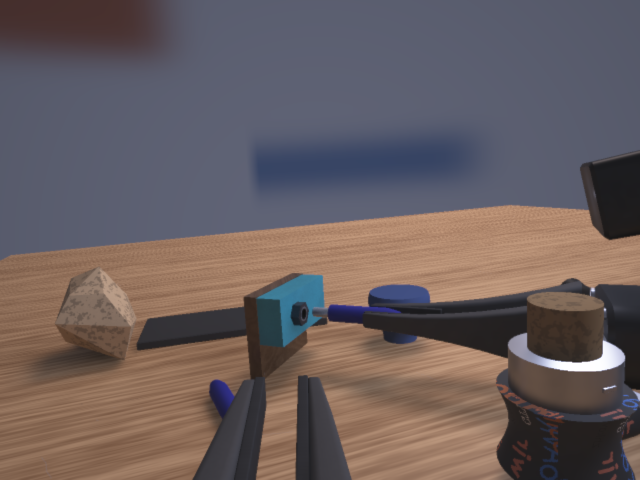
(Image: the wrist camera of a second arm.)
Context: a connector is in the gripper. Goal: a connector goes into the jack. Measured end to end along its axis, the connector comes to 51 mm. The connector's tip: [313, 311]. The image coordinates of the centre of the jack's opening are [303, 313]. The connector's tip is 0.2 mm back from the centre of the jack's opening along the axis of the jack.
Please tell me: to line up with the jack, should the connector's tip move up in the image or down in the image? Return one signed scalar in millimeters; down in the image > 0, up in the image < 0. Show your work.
Tip at [313, 311], jack at [303, 313]
Gap along the axis ≈ 0.2 mm
Pushed straight in, it lands at [312, 311]
Its miss has a component of 2.9 px up in the image
Scale that way ≈ 1.79 px/mm
Offset = 2.9 / 1.79 = 1.6 mm
Answer: 1.6
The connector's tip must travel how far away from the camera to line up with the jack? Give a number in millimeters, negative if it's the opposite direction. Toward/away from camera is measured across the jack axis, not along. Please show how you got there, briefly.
Tip at [313, 311], jack at [303, 313]
Gap along the axis ≈ 0.2 mm
Pushed straight in, it lands at [312, 311]
Its miss has a component of 8.9 px farther from the camera
Scale that way ≈ 0.74 px/mm
Offset = 8.9 / 0.74 = 12.0 mm
Answer: -12.0
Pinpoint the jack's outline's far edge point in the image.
[306, 314]
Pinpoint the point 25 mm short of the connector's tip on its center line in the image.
[354, 314]
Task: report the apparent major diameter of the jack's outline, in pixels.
11 px
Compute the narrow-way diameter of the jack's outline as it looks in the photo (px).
5 px
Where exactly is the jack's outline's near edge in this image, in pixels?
[301, 313]
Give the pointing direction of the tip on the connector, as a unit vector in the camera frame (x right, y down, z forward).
[-0.92, 0.00, 0.40]
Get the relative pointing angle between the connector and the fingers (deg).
0°
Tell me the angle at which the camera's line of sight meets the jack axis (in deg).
65°
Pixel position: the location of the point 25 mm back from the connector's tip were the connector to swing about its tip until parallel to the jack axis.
[354, 314]
